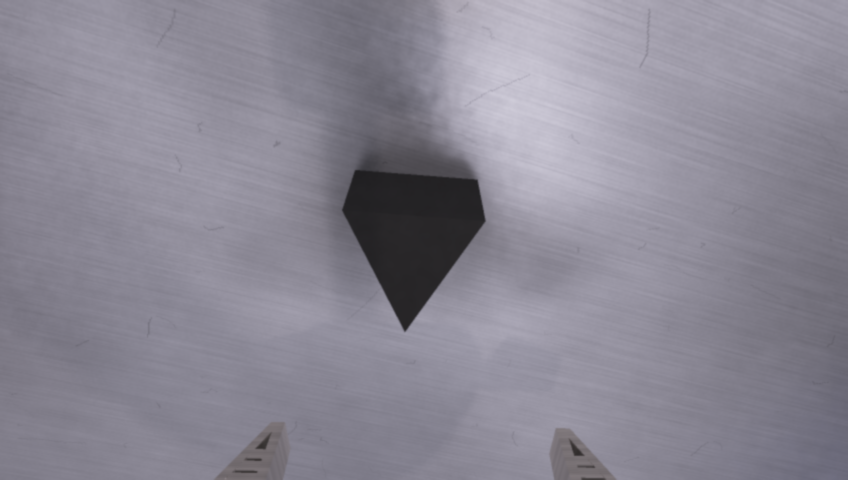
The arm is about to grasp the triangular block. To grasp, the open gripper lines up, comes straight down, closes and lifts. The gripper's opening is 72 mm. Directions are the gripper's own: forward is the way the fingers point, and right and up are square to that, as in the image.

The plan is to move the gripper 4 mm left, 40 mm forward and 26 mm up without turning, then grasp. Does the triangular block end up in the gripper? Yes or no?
Yes
